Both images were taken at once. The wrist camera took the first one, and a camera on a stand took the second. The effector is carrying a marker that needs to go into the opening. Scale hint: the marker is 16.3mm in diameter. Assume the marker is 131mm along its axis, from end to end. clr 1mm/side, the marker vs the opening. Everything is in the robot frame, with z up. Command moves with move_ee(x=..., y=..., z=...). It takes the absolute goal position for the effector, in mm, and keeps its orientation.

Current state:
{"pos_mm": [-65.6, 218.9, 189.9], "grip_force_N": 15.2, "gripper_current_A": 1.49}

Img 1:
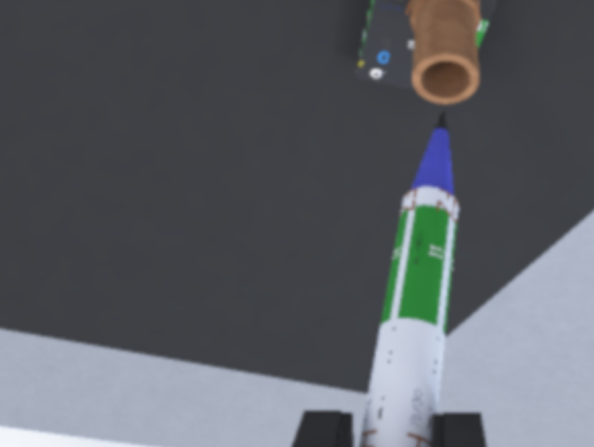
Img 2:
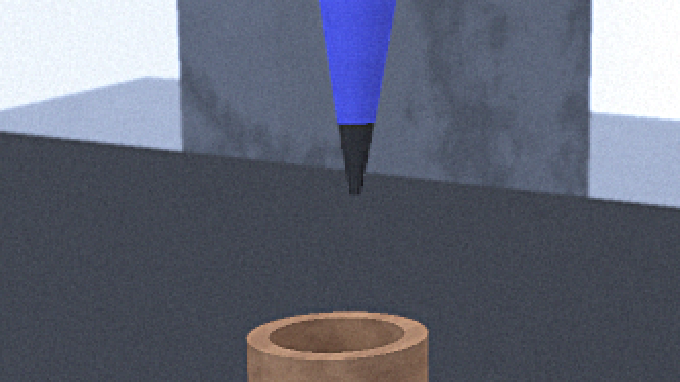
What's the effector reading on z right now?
189.9 mm

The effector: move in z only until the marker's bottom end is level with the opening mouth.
move_ee(x=-65.6, y=218.9, z=170.8)
